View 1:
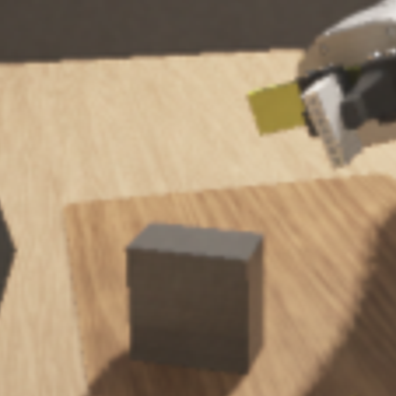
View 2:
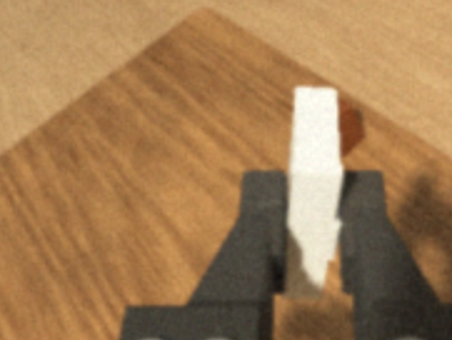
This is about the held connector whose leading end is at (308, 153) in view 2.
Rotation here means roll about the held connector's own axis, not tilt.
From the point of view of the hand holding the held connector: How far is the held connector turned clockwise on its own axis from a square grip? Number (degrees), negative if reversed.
+5.1
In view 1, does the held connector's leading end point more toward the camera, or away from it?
Toward
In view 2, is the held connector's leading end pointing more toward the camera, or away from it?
Away
